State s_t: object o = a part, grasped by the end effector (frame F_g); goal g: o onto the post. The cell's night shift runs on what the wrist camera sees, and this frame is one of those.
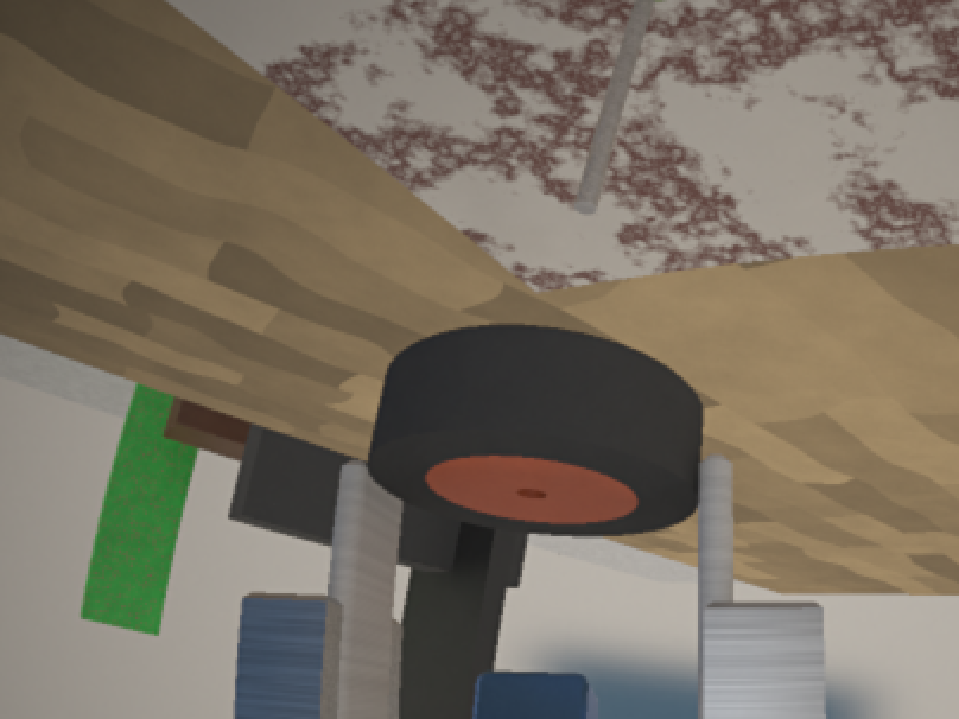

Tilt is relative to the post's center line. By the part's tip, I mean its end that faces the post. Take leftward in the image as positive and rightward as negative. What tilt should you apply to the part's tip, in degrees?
-3°
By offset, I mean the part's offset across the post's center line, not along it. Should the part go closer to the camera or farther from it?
Closer
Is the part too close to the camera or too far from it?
Too far
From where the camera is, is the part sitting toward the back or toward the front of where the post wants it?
back
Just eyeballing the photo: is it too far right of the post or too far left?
It's too far right.
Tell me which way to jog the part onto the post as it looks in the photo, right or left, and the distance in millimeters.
Left, 1 millimeter
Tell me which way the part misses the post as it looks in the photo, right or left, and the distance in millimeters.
Right, 1 millimeter
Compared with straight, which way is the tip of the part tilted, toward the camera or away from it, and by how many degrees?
Away from the camera, 4°
